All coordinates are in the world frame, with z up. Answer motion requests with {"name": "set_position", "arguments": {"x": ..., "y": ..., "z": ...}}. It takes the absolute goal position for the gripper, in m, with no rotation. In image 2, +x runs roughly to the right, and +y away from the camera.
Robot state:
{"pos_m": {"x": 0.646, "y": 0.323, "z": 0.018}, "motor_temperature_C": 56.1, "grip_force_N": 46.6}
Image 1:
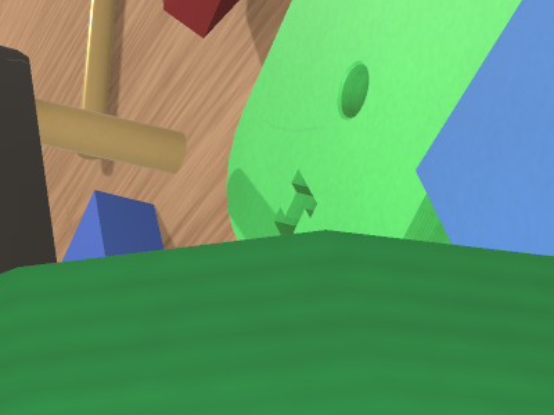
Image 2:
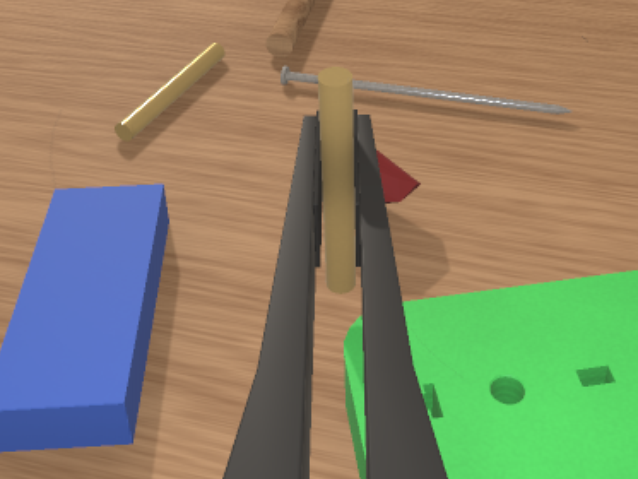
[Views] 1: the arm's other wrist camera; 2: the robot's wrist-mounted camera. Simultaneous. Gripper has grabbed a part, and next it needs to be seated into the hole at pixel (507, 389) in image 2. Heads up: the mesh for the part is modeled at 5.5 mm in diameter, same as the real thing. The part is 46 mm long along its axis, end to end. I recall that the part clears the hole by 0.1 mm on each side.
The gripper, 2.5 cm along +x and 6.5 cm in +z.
{"name": "set_position", "arguments": {"x": 0.671, "y": 0.323, "z": 0.083}}
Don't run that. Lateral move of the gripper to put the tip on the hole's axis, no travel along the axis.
{"name": "set_position", "arguments": {"x": 0.675, "y": 0.304, "z": 0.018}}
